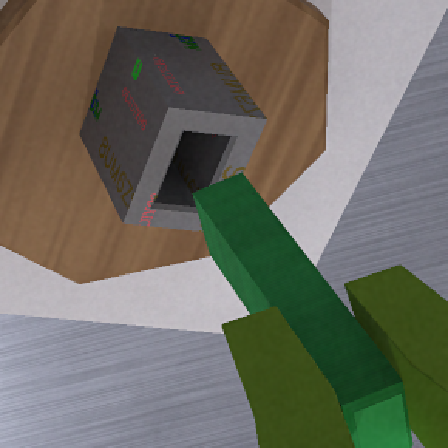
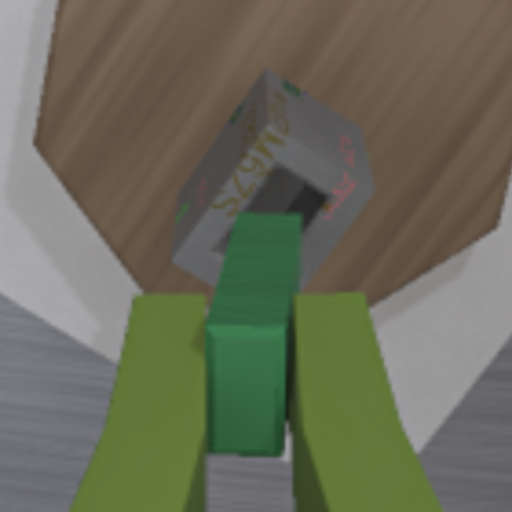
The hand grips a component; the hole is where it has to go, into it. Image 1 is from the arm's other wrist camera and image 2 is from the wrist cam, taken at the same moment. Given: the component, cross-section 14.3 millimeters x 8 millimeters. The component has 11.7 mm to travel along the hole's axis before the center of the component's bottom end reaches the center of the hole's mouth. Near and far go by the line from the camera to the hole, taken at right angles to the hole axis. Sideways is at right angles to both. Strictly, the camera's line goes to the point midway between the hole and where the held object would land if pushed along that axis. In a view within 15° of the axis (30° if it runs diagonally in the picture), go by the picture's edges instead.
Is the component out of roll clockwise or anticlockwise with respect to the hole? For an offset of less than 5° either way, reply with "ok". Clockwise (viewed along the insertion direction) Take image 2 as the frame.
anticlockwise
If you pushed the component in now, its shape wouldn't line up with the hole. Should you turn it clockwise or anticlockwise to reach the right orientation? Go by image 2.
Turn it clockwise.
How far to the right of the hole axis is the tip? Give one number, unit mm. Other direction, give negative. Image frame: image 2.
-0.7
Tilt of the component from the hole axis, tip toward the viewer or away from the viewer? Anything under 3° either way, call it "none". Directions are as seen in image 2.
away
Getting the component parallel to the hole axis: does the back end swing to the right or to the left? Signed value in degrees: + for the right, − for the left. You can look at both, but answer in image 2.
4
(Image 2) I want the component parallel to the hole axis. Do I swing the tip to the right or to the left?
left
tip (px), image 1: (222, 210)
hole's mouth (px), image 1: (193, 172)
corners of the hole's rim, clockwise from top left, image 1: (185, 133), (232, 138), (201, 210), (155, 205)
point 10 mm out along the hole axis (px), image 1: (215, 209)
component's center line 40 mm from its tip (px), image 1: (365, 408)
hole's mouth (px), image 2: (272, 226)
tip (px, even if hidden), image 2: (269, 265)
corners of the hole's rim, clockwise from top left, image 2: (277, 167), (329, 199), (267, 284), (216, 252)
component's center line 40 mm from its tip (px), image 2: (246, 382)
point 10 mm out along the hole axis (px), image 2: (274, 254)
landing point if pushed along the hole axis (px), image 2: (267, 232)
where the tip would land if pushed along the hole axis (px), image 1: (196, 167)
